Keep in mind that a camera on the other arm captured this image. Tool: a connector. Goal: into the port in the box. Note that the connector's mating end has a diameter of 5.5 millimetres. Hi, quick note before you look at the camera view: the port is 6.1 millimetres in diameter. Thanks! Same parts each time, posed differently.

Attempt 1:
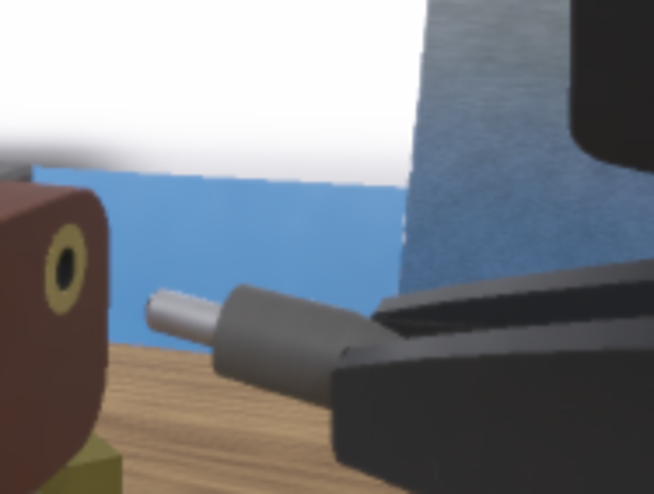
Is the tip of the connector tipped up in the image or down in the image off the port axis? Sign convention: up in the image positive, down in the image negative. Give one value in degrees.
6
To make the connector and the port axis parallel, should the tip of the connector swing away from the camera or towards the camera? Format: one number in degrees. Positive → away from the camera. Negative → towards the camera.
-5
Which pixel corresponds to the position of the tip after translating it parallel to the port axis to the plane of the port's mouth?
(66, 294)

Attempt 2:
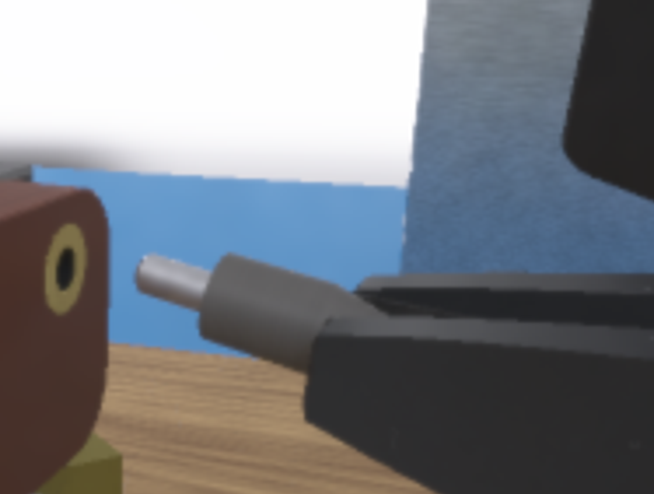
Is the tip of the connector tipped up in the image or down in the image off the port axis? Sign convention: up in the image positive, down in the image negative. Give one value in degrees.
9
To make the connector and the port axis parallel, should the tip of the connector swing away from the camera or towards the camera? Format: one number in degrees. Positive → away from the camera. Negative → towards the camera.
-2
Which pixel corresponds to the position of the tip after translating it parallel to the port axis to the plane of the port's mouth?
(84, 263)

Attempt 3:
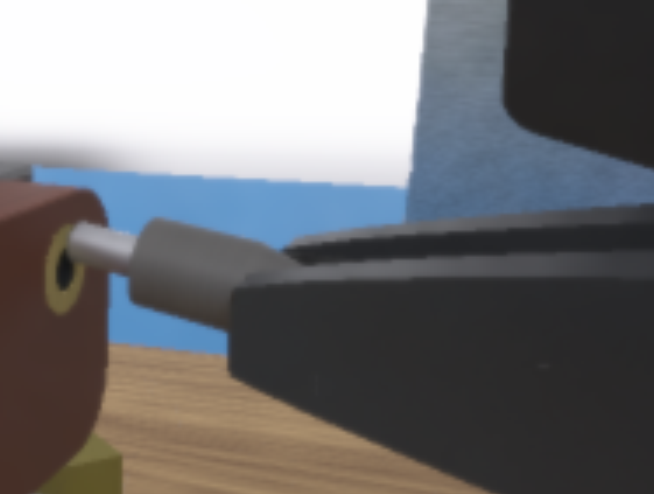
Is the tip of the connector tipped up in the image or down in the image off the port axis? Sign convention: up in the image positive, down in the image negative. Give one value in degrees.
7
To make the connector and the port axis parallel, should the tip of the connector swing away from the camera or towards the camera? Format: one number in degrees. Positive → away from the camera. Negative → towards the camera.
-2
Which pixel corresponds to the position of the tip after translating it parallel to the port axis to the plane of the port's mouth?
(70, 240)

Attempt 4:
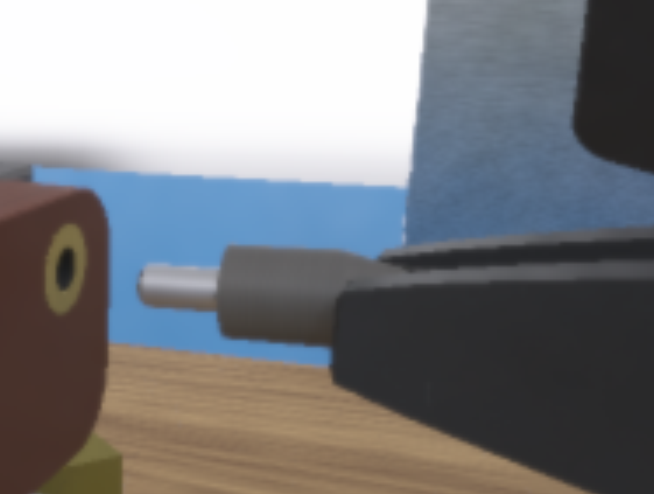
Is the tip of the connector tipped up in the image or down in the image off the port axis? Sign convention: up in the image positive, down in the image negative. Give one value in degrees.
-4
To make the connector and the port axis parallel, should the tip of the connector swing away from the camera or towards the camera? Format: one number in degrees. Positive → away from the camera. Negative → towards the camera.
4
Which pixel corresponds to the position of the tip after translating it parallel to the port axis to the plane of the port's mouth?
(68, 274)

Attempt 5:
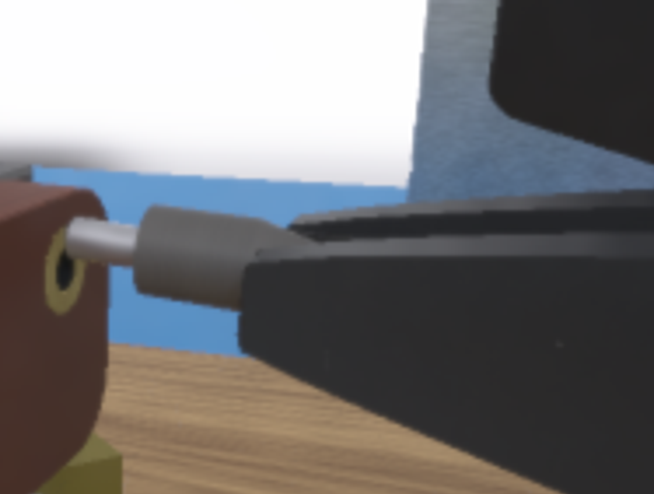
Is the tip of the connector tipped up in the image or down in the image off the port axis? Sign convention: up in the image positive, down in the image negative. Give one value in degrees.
1
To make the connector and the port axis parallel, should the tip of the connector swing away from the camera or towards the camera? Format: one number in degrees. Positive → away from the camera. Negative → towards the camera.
3
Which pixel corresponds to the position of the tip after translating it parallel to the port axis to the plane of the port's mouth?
(67, 236)

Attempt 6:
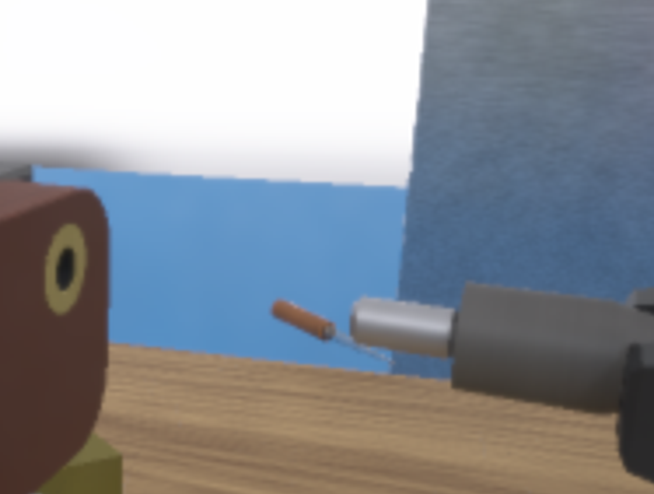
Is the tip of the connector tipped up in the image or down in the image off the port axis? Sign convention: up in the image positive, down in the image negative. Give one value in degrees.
0
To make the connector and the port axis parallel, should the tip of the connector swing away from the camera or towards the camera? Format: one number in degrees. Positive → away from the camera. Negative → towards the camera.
0
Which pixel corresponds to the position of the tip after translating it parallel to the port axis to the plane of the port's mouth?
(61, 275)

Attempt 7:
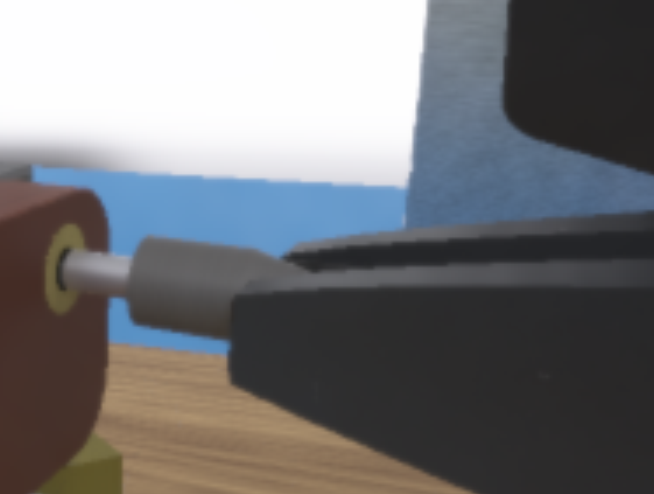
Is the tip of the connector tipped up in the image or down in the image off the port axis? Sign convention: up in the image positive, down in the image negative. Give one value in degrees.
0
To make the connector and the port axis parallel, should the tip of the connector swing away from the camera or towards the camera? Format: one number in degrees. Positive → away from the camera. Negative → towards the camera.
0
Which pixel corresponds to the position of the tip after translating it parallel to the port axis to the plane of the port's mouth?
(65, 269)

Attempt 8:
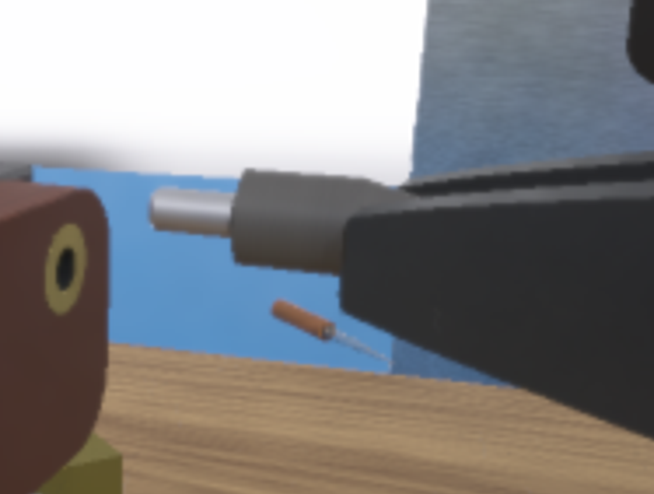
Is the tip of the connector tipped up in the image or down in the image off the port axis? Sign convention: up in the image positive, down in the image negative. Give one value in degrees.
-1
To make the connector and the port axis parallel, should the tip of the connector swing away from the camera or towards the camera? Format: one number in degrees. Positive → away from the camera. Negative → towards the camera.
6
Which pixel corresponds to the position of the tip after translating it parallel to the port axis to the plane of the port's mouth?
(68, 199)
